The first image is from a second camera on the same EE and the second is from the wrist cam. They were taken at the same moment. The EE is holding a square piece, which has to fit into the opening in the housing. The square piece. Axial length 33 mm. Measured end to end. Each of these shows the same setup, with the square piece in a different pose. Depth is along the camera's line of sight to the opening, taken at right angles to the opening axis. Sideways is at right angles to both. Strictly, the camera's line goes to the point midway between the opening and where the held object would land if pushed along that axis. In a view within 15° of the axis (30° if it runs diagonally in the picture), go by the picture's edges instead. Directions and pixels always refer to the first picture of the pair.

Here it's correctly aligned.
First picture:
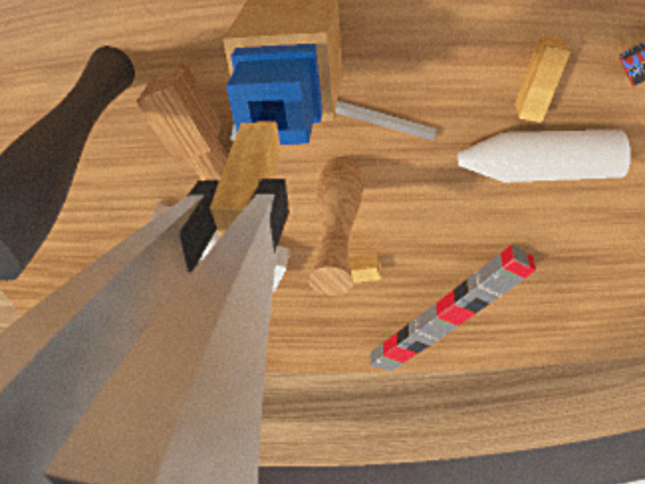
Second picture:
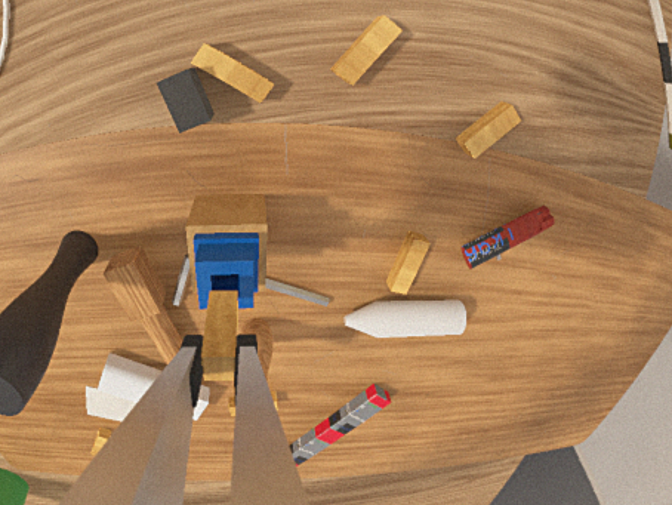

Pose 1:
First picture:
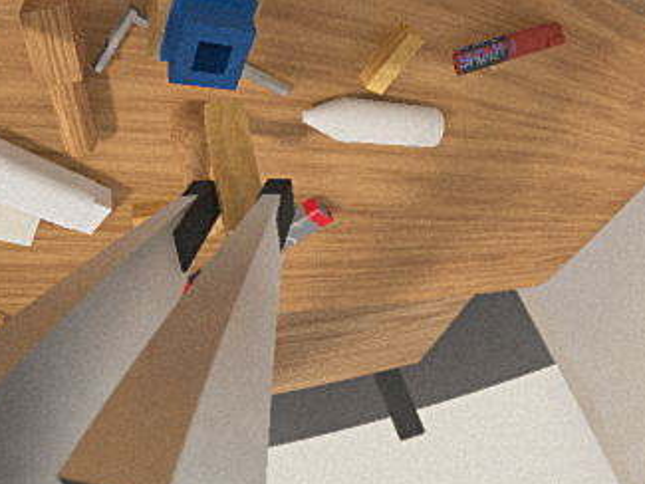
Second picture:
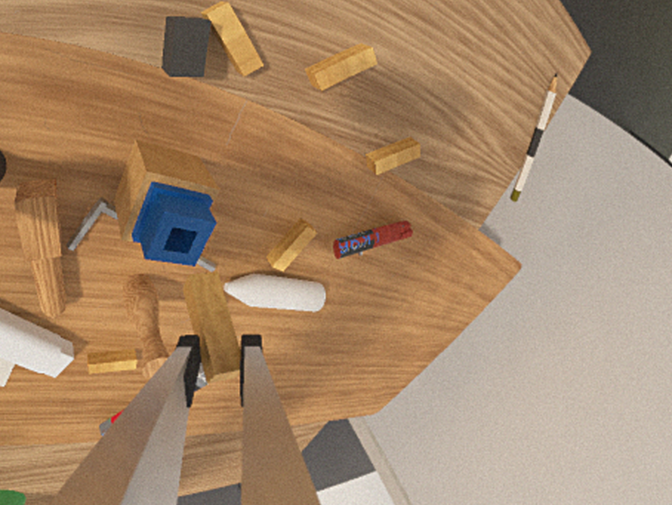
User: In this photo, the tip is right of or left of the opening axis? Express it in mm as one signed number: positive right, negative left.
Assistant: 0.7

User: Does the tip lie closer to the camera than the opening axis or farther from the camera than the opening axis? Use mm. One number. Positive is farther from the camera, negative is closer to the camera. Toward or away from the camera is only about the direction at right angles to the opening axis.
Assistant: -1.6

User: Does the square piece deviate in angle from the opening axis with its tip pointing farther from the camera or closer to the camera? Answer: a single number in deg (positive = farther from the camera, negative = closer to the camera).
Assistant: -21
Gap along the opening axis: 24.6 mm

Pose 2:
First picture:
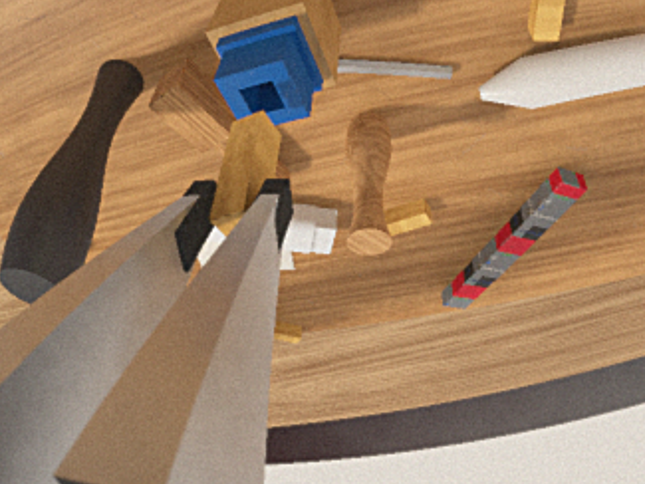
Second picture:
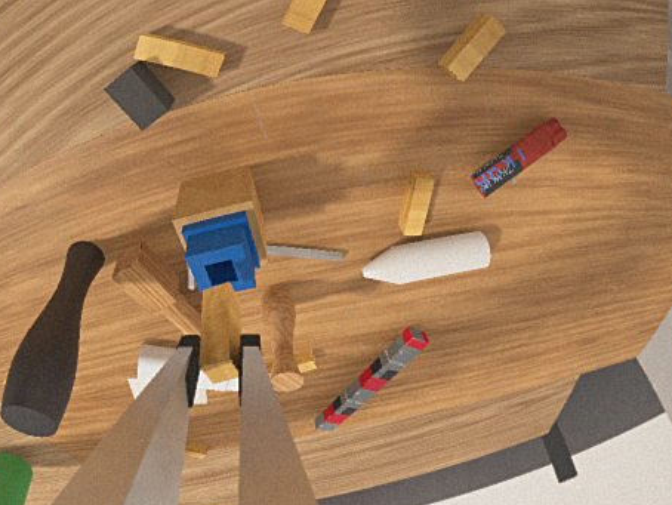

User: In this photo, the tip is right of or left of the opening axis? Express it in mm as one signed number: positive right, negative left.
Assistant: 0.3

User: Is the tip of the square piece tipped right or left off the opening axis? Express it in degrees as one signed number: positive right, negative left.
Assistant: 0

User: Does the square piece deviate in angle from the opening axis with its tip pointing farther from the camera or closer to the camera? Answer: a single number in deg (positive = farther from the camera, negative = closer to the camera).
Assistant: 0
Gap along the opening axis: 11.9 mm
